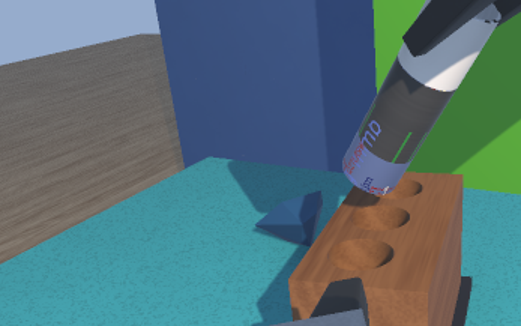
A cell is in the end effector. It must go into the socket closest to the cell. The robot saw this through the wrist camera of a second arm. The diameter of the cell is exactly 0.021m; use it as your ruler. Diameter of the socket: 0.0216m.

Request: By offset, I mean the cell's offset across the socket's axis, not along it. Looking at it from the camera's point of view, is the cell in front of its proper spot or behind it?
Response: behind

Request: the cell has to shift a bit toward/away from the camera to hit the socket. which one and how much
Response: toward, 2.4 mm

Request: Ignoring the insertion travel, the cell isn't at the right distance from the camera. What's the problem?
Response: It's too far from the camera.

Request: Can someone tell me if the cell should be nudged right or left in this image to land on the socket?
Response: It should be nudged right.

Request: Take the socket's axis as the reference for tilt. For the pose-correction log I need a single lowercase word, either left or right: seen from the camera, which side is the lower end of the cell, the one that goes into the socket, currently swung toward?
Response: left

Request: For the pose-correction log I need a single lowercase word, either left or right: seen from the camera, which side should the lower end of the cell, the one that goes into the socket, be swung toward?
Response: right

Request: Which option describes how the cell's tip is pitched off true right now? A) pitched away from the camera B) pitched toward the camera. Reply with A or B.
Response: A

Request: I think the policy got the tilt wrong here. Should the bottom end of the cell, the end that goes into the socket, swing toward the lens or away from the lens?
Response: toward

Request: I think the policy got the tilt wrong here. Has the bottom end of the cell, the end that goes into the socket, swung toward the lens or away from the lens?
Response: away
